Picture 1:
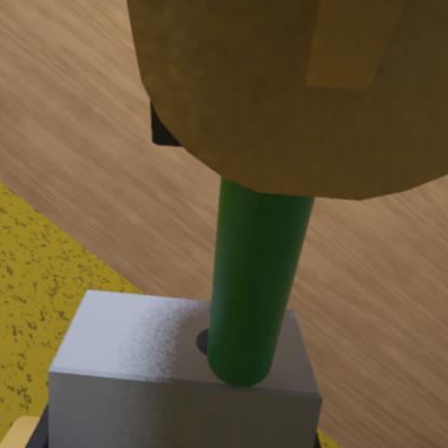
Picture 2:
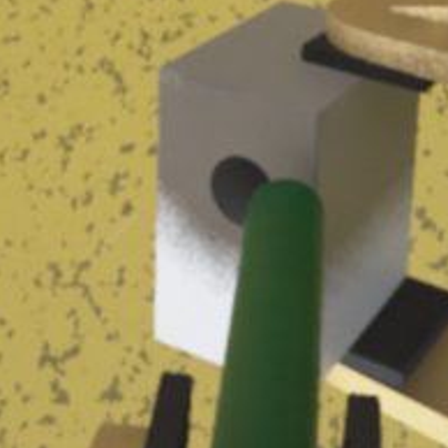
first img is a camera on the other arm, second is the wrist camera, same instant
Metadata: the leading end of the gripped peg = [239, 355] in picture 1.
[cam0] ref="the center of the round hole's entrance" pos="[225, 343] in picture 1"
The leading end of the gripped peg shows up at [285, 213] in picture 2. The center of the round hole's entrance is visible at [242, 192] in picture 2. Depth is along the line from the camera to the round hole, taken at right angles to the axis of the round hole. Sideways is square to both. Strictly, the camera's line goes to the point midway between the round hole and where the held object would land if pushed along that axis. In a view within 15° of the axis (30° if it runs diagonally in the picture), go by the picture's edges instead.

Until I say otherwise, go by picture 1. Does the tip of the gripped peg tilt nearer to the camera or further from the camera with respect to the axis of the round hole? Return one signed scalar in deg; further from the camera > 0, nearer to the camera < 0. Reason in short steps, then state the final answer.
If it were straight, the gripped peg would be seen about 55° from end-on
It's seen about 29° from end-on
Its rear end leans 55 - 29 = 26° nearer to the camera, so its tip points further from the camera
So: 26

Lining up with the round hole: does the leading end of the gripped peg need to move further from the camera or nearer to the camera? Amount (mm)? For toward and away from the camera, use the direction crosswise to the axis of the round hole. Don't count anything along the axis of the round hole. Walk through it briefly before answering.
Picture 1: tip at [239, 355], round hole at [225, 343]
Picture 2: tip at [285, 213], round hole at [242, 192]
Let g be the gap along the axis, d the offset away from picture 1's camera, and s the offset to the right in picture 1
s ≈ 2.2 mm
In picture 1 it looks -1.3 mm out along the axis: 0.83 g + 0.56 d - 0.01 s = -1.3
In picture 2 it looks 4.8 mm across the axis (down is positive): -0.81 d - 0.59 s = 4.8
Solving: g = 3.5 mm, d = -7.5 mm
So: 7.5 mm further
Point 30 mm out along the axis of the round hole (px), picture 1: [247, 152]
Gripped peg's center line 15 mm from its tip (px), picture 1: [250, 290]
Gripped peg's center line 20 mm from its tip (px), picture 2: [275, 329]
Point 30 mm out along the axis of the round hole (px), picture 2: [80, 322]
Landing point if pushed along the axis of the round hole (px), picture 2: [300, 200]
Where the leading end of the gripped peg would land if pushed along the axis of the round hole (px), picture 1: [236, 378]

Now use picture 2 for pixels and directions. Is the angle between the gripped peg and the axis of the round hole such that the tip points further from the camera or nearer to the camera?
Further

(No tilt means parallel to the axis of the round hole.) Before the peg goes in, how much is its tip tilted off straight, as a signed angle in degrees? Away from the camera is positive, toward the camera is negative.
+16°
